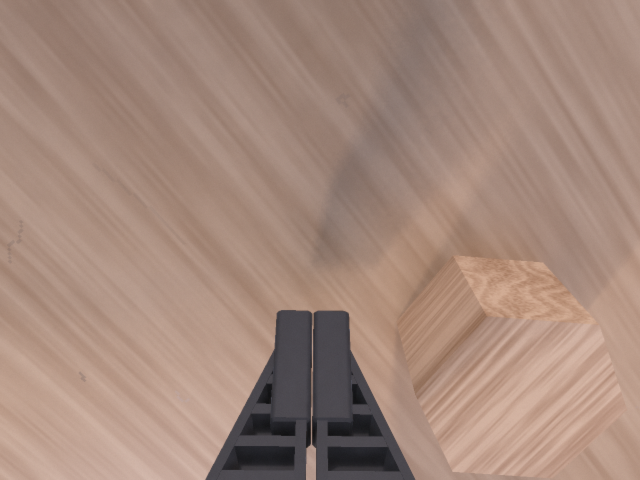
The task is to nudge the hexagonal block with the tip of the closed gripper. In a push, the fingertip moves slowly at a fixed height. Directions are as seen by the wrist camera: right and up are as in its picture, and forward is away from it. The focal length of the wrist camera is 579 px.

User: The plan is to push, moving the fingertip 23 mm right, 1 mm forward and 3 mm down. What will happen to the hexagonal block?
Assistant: It slides along with almost no turn.

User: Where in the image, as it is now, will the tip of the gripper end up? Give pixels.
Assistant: [429, 341]
